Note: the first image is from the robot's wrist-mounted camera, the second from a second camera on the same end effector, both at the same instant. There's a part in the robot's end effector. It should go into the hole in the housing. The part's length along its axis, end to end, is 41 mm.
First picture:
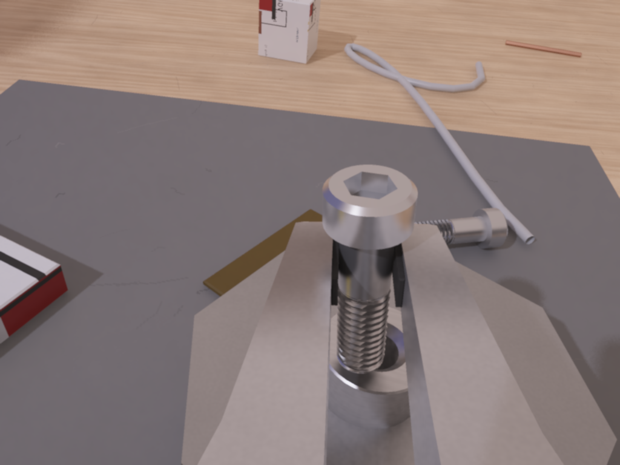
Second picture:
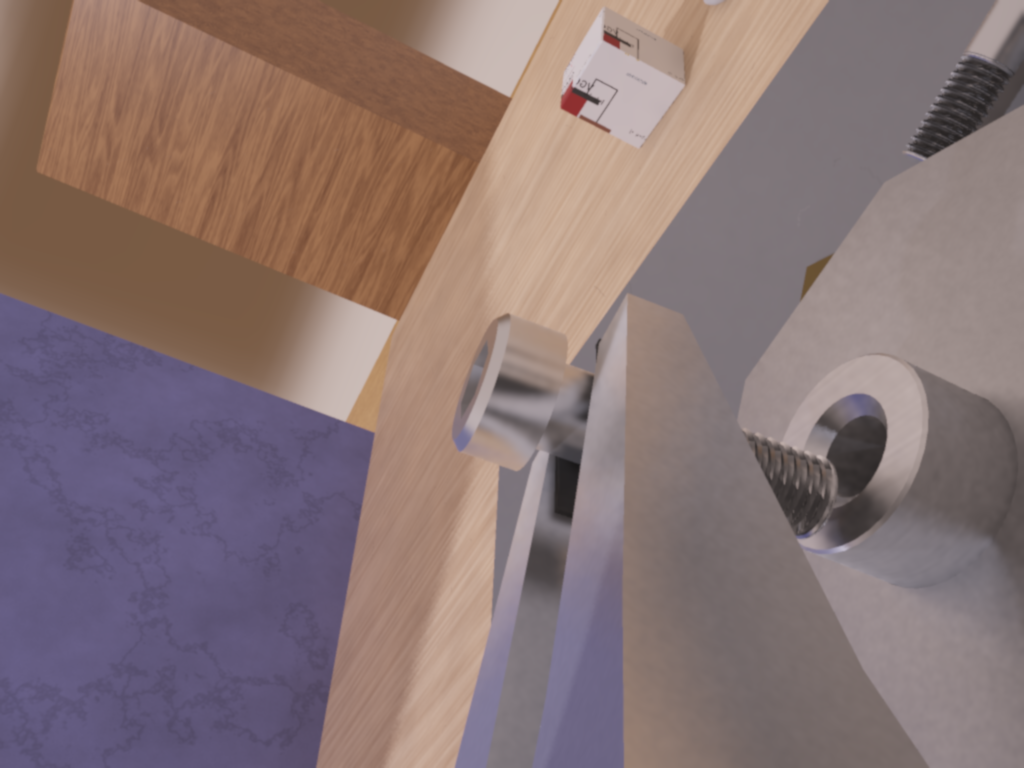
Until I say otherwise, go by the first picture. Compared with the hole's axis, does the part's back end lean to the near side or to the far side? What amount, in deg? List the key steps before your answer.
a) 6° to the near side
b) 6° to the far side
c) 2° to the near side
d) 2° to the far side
If it were straight, the part would be seen about 39° from end-on
It's seen about 41° from end-on
Its back end leans 41 - 39 = 2° to the far side, so its leading end points to the near side
Answer: d
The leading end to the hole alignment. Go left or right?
Right
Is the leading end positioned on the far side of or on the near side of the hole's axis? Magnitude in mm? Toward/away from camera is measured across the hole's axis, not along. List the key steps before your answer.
The first picture: leading end at (360,355), hole at (377,344)
The second picture: leading end at (813,499), hole at (841,450)
Let g be the gap along the axis, d the offset away from the first picture's camera, and s the offset to the right in the first picture
s ≈ -2.9 mm
In the first picture it looks -3.1 mm out along the axis: 0.65 g + 0.76 d + 0.01 s = -3.1
In the second picture it looks 6.4 mm across the axis (down is positive): -0.66 d - 0.75 s = 6.4
Solving: g = 2.8 mm, d = -6.4 mm
Answer: 6.4 mm to the near side
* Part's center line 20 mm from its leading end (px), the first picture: (364,282)
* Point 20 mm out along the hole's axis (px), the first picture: (392,279)
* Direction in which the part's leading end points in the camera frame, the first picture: [0.01, 0.81, 0.59]
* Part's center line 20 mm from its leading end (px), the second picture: (654,442)
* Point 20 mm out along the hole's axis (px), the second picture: (698,388)
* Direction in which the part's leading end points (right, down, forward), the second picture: [0.93, 0.33, 0.18]
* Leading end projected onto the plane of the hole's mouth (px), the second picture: (831,506)
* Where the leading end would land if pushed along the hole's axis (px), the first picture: (358,363)
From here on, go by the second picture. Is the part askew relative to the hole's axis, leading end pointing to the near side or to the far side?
Near side
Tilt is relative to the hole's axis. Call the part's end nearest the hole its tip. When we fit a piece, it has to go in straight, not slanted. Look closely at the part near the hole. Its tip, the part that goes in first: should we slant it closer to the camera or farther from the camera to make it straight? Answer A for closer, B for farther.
B
